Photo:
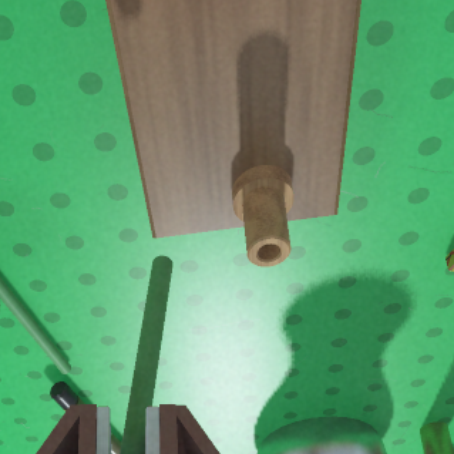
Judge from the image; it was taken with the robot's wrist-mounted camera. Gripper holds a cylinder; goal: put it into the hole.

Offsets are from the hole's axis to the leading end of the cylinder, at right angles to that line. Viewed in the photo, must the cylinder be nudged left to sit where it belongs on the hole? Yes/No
No

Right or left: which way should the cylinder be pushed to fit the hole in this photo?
It should be pushed to the right.

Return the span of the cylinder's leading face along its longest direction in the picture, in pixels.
16 px

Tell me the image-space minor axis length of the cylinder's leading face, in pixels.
13 px

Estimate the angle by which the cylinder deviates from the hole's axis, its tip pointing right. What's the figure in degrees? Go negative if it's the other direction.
7

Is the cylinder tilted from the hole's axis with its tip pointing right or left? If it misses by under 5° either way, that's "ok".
right

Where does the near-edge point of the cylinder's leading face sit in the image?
[162, 255]

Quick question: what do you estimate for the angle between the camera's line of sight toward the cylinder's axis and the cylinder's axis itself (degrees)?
41°

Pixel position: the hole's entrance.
[269, 253]

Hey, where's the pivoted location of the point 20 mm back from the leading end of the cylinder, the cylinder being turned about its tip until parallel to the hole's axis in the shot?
[165, 342]

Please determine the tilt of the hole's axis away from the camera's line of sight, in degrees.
48°

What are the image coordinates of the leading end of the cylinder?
[162, 262]

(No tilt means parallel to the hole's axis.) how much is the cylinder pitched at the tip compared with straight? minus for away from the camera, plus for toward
-7°

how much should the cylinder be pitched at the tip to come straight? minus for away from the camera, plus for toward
+7°

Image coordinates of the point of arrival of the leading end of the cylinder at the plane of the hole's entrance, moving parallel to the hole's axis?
[162, 249]

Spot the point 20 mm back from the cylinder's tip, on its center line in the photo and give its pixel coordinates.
[151, 334]

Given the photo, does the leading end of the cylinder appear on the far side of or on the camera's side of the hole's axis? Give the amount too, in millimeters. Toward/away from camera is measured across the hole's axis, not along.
camera's side, 4.7 mm

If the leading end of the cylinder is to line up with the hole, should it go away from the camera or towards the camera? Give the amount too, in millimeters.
away, 4.7 mm

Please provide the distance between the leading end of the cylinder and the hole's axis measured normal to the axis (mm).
22.2 mm
